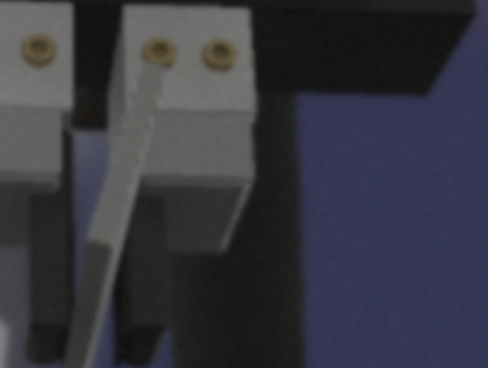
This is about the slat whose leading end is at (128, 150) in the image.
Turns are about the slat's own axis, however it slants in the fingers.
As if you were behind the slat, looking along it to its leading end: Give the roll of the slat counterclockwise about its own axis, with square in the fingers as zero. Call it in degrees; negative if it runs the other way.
16

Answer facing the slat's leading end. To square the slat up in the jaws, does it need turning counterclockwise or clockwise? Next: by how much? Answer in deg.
counterclockwise, 16°

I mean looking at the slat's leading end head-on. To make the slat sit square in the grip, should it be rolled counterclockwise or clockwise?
counterclockwise

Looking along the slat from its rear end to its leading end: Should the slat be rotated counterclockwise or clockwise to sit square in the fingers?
clockwise
